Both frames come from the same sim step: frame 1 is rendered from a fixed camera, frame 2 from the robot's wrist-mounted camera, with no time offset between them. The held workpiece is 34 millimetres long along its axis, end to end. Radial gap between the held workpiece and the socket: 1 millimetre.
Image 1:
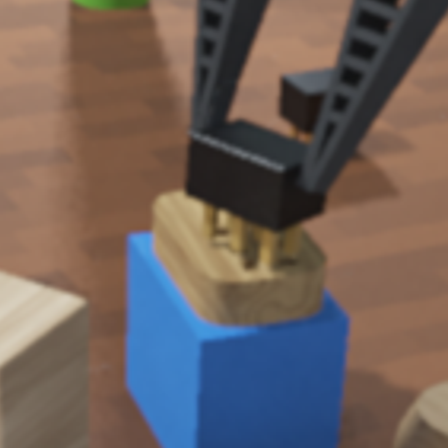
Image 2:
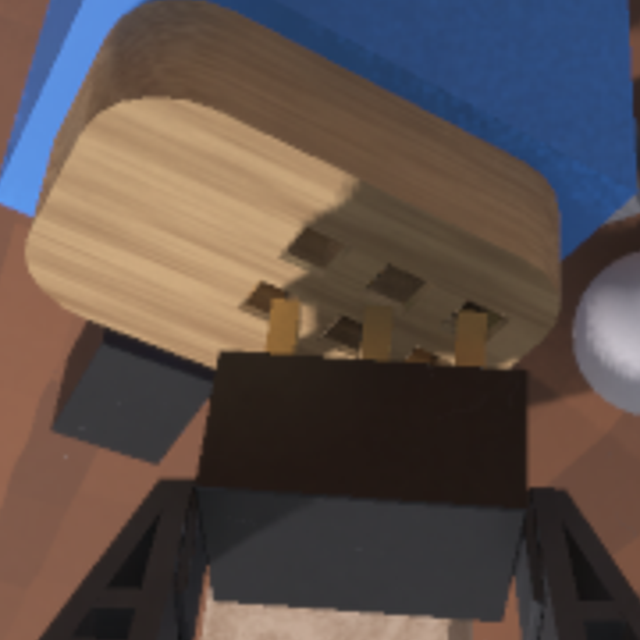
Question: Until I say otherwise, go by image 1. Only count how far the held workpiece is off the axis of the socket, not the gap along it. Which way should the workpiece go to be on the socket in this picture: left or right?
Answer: right
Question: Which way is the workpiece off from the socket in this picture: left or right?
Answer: left
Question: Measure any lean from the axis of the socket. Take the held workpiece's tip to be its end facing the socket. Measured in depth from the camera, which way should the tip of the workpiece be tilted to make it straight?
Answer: Away from the camera
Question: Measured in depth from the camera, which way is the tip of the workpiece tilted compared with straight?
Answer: Toward the camera
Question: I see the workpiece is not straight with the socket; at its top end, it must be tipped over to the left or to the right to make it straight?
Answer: It must be tipped to the left.
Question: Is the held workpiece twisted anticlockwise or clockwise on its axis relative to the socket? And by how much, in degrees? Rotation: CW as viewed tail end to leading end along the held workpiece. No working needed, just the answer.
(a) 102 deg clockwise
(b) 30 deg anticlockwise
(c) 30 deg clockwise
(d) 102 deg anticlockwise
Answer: b
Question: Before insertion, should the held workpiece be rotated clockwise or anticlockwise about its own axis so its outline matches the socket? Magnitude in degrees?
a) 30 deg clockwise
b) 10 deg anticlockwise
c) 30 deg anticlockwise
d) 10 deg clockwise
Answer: a
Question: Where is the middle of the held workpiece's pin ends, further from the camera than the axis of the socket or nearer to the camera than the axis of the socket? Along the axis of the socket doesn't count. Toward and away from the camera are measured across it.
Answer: Nearer
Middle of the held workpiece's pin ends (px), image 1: (250, 244)
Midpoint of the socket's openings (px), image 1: (255, 245)
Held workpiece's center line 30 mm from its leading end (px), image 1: (259, 154)
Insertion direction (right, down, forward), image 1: [-0.07, 0.84, 0.54]
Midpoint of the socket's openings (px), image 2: (372, 314)
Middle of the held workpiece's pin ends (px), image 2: (377, 346)
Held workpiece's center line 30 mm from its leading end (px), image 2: (360, 532)
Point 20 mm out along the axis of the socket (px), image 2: (362, 440)
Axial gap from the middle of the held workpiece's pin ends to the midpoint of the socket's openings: 2.2 mm
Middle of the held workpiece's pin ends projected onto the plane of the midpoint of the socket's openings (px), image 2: (378, 334)
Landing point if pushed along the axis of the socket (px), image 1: (249, 250)
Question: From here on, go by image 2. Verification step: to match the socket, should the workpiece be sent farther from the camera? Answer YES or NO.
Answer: NO
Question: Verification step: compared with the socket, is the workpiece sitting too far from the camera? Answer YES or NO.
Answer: YES
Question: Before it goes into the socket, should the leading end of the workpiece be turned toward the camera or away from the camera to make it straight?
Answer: toward
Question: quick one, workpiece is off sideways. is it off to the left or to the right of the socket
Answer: to the right
